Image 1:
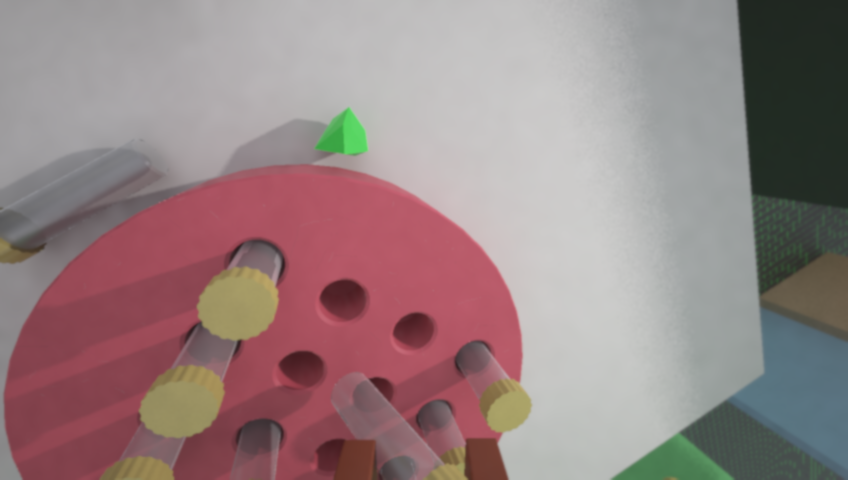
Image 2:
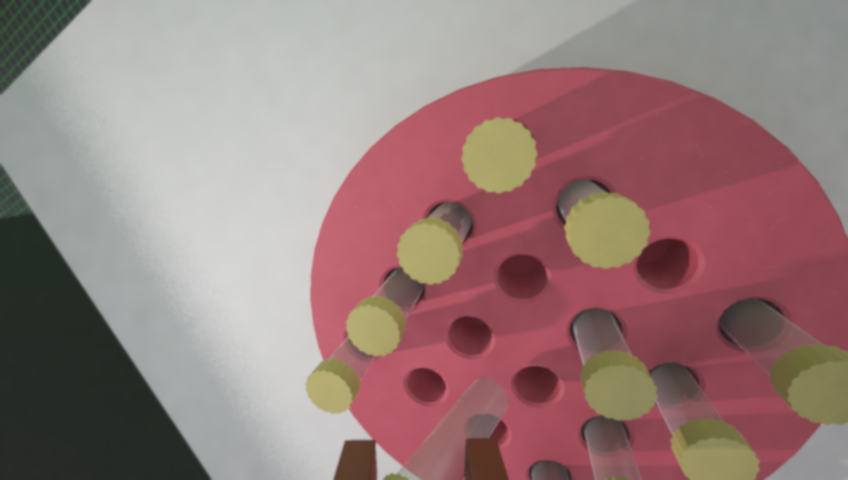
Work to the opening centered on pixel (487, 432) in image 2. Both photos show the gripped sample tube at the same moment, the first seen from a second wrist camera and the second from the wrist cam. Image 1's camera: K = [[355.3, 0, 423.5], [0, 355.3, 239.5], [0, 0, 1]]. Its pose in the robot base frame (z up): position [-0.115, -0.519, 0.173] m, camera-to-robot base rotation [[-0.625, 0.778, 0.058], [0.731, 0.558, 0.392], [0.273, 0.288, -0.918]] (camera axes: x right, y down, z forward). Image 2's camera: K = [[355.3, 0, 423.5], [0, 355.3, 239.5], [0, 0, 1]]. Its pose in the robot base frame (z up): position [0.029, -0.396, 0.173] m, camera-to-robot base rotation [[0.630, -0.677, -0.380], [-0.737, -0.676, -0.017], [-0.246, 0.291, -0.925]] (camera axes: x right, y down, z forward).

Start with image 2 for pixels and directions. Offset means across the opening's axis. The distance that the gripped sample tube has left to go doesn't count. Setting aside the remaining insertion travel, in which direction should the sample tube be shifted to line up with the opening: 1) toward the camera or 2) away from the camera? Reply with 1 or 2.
2

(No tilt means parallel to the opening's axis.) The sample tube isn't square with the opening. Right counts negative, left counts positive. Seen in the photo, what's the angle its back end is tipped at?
21°

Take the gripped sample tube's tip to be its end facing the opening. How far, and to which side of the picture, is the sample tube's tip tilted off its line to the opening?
21° to the right
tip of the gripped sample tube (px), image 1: [348, 389]
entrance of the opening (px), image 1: [343, 302]
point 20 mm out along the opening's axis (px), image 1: [347, 329]
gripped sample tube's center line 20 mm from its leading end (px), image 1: [374, 422]
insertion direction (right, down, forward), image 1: [-0.27, -0.29, 0.92]
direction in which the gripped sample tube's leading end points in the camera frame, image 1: [-0.60, -0.24, 0.76]
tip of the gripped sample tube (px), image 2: [491, 393]
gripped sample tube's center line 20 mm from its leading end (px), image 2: [465, 428]
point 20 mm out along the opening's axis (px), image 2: [483, 473]
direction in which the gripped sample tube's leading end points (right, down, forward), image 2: [0.58, -0.25, 0.78]
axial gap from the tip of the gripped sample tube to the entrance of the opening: 11.5 mm
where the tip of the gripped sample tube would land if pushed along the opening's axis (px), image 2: [493, 374]
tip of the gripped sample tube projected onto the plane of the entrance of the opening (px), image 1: [346, 370]
